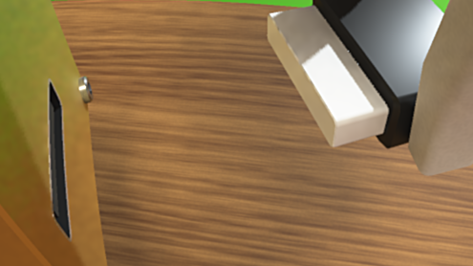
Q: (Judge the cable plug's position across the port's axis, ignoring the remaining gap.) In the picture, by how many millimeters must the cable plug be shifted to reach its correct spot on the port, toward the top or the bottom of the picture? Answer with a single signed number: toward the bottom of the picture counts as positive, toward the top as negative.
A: +1.4 mm

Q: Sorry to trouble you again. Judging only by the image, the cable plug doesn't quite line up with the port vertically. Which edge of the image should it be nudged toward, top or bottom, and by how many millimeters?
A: Bottom, 1.4 mm

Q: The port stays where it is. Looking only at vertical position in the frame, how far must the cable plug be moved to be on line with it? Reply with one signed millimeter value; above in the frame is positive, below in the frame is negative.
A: -1.4 mm

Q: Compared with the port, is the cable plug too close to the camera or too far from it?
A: Too far

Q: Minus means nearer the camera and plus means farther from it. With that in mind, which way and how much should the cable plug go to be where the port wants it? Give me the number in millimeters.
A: -1.5 mm

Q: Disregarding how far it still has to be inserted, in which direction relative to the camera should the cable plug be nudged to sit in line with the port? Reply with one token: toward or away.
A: toward

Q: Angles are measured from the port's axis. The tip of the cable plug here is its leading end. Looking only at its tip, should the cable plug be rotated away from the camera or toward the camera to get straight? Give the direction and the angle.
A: Away from the camera, 6°

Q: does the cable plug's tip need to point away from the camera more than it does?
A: yes
